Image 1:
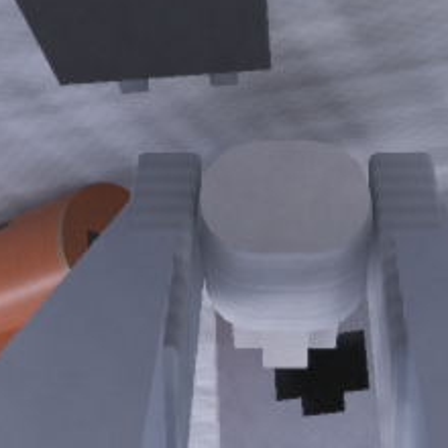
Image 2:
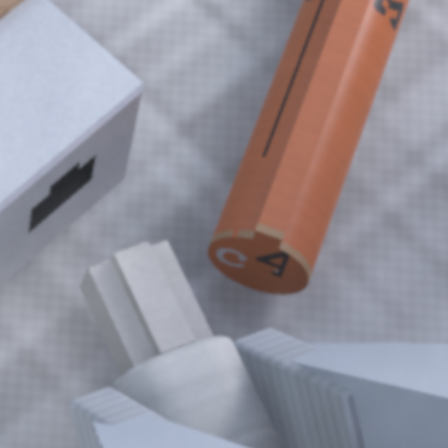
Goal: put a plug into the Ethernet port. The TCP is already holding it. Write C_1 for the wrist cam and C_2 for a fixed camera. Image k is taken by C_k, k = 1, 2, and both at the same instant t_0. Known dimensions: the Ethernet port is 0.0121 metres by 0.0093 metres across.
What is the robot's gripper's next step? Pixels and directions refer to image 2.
Tilt the plug's rear end 21 degrees up in the image and 3 degrees farther from the camera, pivoting on its tip. Roll it 3 degrees counterclockwise, as seen from its rear end. Move the plug 1.2 mm up in the image and 3.2 mm closer to the camera. Then guide it straight in.
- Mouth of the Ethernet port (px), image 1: (320, 365)
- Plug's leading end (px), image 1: (285, 320)
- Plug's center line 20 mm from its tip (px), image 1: (285, 260)
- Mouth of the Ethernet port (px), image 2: (62, 194)
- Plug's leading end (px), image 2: (122, 262)
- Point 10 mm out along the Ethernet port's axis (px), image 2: (115, 243)
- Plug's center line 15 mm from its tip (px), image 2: (169, 362)
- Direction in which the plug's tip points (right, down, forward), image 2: [-0.37, -0.86, 0.34]
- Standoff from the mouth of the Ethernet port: 11.6 mm
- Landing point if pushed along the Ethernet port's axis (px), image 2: (60, 205)
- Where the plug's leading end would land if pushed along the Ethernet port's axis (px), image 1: (317, 337)

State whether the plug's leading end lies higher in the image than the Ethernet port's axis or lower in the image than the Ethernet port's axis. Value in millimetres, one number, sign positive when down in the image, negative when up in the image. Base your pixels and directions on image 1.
-2.9

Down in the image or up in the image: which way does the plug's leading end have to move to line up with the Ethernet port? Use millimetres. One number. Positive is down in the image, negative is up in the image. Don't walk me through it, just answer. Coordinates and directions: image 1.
2.9
